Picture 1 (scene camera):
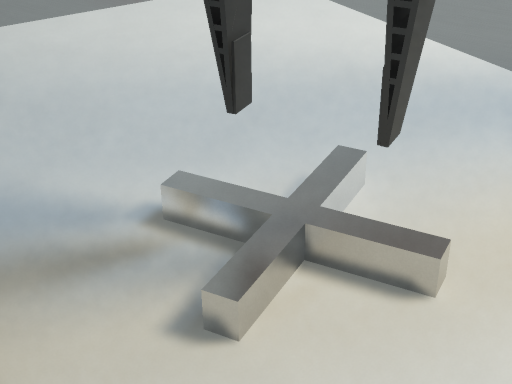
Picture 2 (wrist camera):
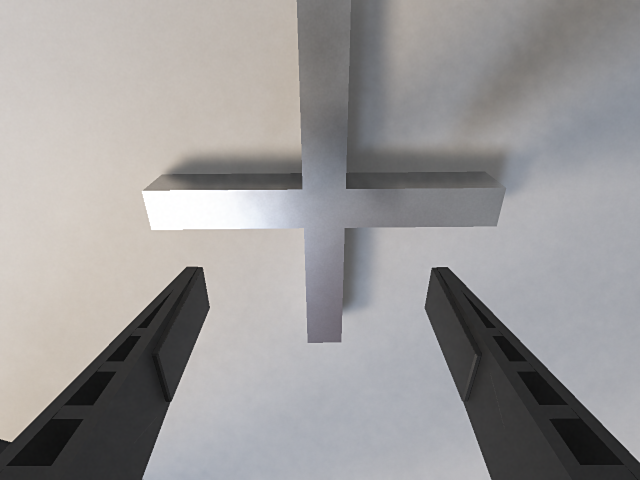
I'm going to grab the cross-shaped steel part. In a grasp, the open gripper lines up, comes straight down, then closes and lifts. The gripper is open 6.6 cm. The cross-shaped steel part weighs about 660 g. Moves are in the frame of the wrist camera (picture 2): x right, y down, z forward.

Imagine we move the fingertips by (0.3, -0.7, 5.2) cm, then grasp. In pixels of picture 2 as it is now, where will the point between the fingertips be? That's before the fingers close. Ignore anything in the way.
(325, 255)

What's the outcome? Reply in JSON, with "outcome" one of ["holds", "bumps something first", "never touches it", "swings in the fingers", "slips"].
{"outcome": "holds"}
